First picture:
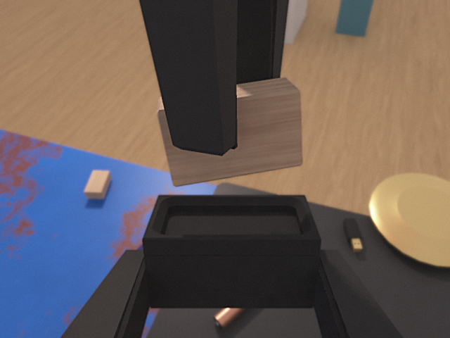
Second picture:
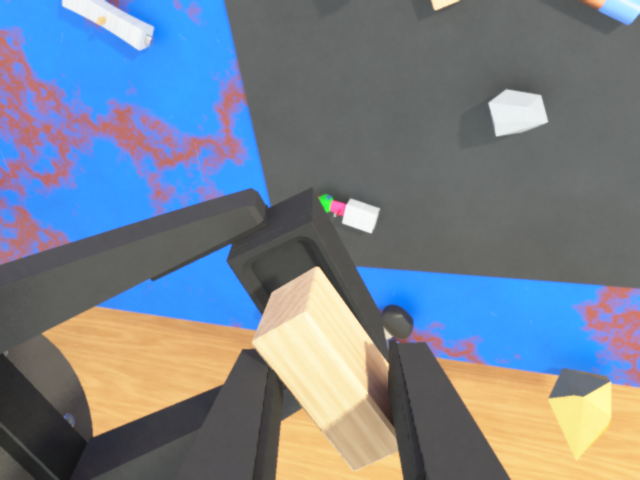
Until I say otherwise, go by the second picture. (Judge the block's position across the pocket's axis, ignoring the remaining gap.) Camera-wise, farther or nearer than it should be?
Nearer
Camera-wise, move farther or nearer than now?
Farther
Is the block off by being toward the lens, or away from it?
Toward the lens, 1.5 mm.
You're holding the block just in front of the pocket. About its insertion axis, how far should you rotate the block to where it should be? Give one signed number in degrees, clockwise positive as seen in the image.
+7.6°
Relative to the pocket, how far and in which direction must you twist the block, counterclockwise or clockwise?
Twist it 7.6° clockwise.
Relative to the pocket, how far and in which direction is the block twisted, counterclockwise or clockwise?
It's twisted 7.6° counterclockwise.
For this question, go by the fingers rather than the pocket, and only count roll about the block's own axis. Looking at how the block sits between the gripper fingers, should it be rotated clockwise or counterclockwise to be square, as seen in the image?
Clockwise
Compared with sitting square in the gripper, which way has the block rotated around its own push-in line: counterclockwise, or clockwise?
It has rotated counterclockwise, by 31.6 degrees.
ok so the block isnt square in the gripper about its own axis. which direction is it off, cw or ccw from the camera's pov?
ccw
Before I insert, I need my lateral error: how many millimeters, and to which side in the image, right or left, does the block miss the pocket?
6.0 mm, right
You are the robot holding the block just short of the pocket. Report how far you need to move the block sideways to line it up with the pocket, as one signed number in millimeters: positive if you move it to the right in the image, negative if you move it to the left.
-6.0 mm
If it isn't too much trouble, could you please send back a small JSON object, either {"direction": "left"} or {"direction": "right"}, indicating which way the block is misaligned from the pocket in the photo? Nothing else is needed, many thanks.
{"direction": "right"}
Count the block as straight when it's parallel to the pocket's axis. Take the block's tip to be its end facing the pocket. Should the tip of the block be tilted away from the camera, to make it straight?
No
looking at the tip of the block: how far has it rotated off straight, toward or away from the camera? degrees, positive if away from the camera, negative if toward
+4.7°
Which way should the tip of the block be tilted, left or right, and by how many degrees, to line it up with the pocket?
Left, 5.8 degrees
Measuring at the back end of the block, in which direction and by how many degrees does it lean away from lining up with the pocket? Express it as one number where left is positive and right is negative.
+5.8°
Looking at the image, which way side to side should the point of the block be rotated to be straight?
Left
